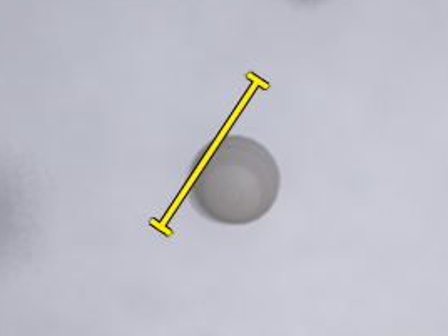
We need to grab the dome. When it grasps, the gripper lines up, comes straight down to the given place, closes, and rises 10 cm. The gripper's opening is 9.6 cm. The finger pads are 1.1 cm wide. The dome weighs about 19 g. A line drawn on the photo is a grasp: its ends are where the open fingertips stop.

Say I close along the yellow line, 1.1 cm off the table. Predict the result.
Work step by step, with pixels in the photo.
Open fingertips: (160, 226) and (257, 80)
Way in: clear.
The fingers overlap it by 0.9 cm from their tips.
They only catch its edge, so the first finger pushes it aside.
Answer: A finger catches its edge, and pushes it aside.
